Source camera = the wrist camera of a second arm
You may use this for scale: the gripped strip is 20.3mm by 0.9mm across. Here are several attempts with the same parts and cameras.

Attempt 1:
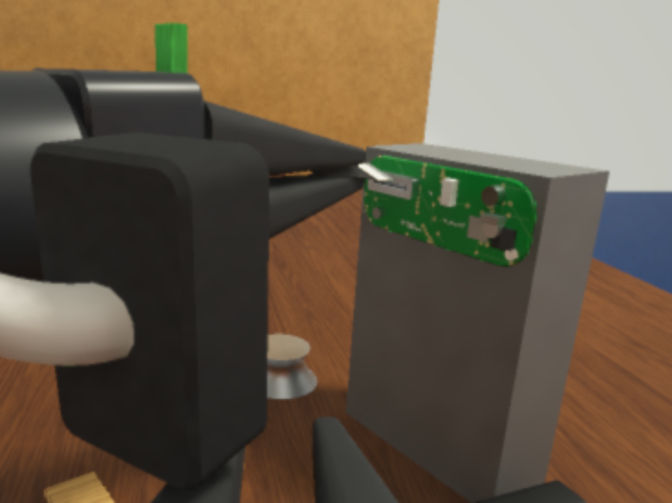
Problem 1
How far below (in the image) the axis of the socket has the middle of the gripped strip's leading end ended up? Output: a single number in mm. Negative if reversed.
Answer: -5.6
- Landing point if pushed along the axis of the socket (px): [391, 171]

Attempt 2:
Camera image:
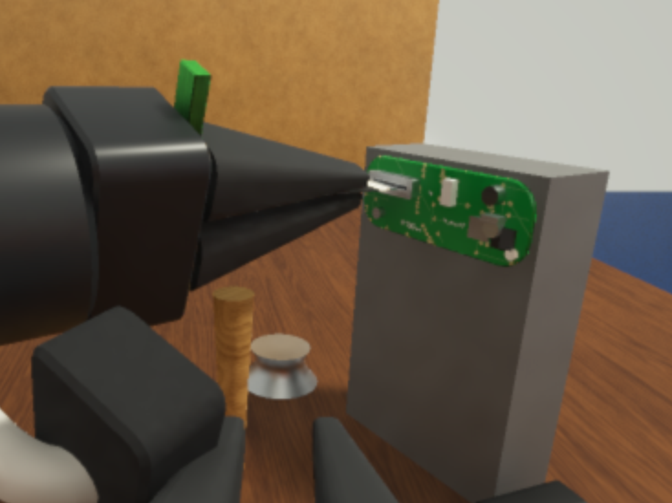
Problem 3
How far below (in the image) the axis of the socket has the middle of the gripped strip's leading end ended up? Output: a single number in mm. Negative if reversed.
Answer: -0.6
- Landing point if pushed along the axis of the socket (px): [385, 183]

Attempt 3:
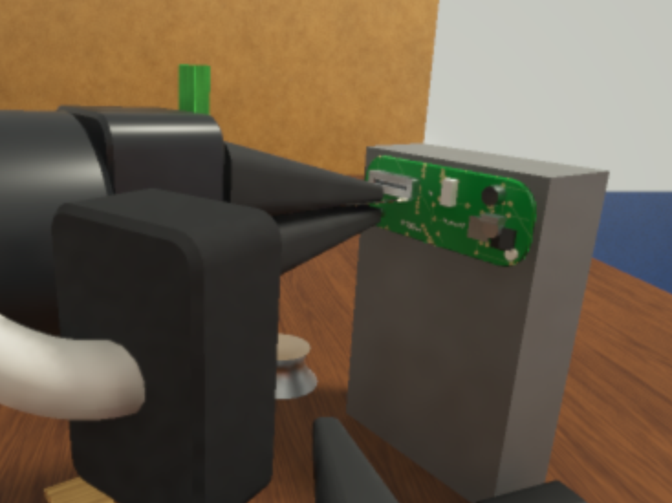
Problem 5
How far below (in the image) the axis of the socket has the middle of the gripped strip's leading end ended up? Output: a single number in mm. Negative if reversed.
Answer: +7.6
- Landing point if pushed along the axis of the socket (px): [397, 200]

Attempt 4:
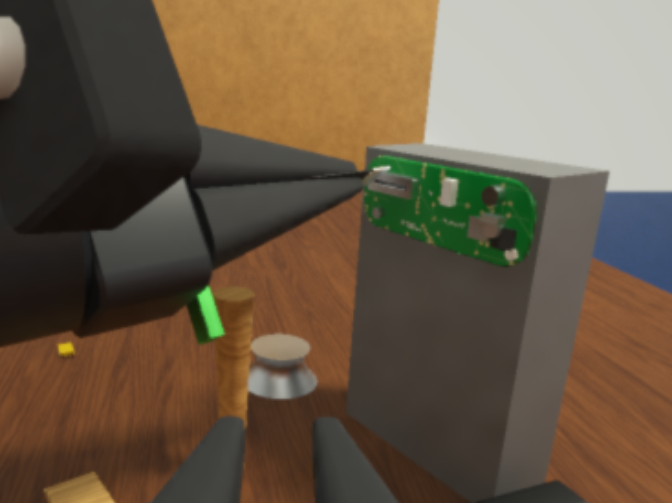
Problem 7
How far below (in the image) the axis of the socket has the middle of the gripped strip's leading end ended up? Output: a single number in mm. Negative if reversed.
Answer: -3.7
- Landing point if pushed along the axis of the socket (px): [382, 176]

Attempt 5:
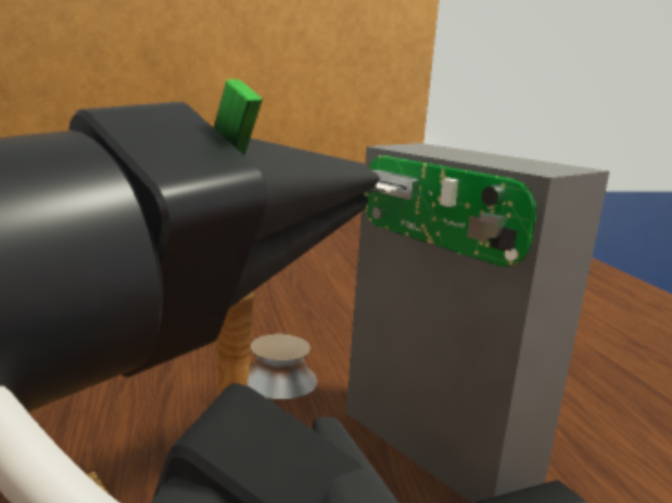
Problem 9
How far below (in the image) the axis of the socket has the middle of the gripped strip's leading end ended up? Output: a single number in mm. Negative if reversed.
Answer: -0.1
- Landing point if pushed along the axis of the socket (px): [388, 184]
